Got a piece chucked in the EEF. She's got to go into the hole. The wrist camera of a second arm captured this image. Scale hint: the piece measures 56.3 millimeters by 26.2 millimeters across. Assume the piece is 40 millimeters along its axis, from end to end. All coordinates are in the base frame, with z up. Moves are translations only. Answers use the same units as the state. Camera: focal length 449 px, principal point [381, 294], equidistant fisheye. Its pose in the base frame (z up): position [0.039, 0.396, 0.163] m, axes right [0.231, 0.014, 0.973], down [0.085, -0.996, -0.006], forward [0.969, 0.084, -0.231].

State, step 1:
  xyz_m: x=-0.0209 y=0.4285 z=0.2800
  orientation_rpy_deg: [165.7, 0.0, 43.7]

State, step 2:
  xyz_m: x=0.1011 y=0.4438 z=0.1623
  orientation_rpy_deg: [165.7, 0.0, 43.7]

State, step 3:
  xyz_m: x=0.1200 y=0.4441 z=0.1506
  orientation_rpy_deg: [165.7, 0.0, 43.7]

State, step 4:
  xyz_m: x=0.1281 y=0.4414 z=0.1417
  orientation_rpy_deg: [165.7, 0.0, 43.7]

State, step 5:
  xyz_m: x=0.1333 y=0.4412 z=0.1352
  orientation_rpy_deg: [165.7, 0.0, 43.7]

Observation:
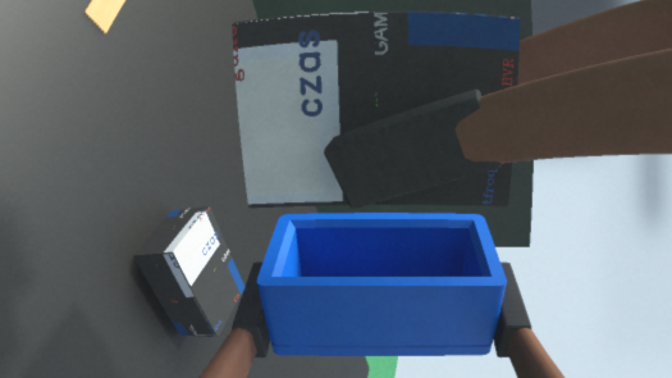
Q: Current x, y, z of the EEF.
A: x=0.1333 y=0.4412 z=0.1352

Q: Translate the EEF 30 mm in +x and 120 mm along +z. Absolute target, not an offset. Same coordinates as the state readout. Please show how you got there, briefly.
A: Now at x=0.1333 y=0.4412 z=0.1352
Move by x=0.0300 y=0.0000 z=0.1200
x: 0.1333 + 0.0300 = 0.1633
y: 0.4412 + 0.0000 = 0.4412
z: 0.1352 + 0.1200 = 0.2552
Answer: x=0.1633 y=0.4412 z=0.2552

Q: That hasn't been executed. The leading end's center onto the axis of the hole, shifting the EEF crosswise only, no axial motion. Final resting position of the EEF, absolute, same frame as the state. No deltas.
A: x=0.1438 y=0.4518 z=0.1333

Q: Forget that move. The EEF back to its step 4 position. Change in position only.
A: x=-0.0052 y=0.0002 z=0.0065

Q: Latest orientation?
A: [165.7, 0.0, 43.7]
